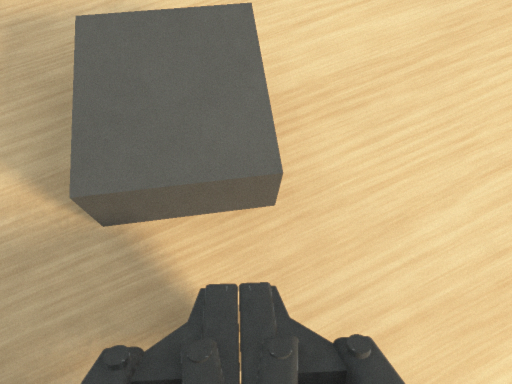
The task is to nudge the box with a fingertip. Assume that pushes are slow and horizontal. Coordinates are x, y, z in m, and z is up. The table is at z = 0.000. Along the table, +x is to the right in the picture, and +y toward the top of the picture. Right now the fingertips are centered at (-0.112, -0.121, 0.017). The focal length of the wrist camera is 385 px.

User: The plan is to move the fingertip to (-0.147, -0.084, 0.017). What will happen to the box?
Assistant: It slides, and turns clockwise by about 20° (seen from above).
